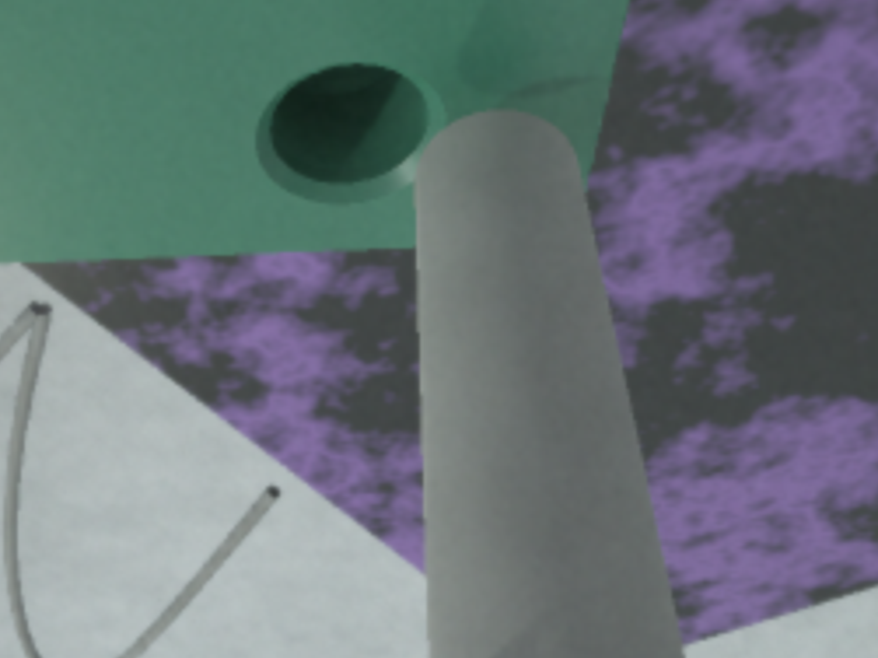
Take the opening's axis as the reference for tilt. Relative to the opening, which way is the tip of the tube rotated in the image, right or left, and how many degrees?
Right, 4 degrees

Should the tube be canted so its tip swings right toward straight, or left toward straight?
Left

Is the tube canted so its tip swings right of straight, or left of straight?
Right

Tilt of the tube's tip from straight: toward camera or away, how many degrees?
Away, 13°

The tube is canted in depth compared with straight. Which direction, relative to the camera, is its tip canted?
Away from the camera

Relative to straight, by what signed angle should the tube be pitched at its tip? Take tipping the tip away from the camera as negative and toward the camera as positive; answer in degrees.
+13°

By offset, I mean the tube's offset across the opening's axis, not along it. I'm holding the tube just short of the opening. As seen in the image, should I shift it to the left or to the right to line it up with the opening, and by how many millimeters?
To the left, 16.5 mm

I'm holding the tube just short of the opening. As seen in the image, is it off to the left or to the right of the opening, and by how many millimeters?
To the right, 16.5 mm

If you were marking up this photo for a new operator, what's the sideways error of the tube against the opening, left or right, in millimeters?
Right, 16.5 mm
